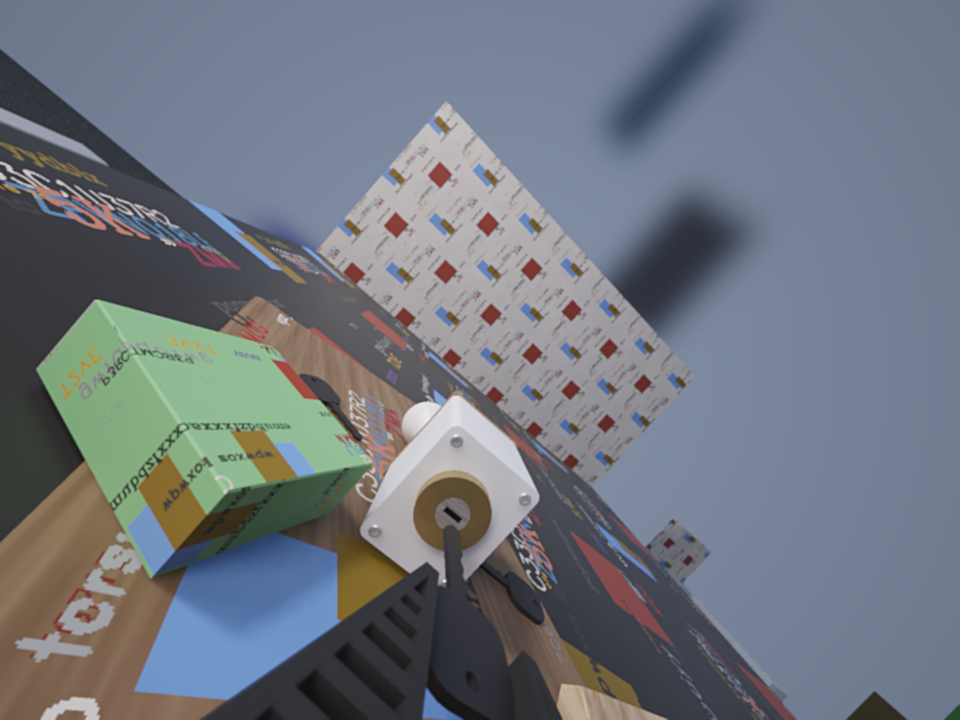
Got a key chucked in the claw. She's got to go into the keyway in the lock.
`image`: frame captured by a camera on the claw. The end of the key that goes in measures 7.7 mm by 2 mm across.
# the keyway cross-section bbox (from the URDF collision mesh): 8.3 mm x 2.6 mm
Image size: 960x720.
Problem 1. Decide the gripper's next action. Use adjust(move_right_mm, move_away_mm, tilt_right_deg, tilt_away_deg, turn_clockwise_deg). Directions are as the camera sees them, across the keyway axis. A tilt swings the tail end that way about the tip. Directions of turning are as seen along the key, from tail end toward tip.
adjust(0.1, 0.8, -4, -4, 0)
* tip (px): [452, 528]
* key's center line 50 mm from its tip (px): [465, 667]
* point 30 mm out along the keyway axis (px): [451, 566]
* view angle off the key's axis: 35 degrees
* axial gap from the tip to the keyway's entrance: 10.6 mm
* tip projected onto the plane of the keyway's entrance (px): [452, 512]
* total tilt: 6 degrees
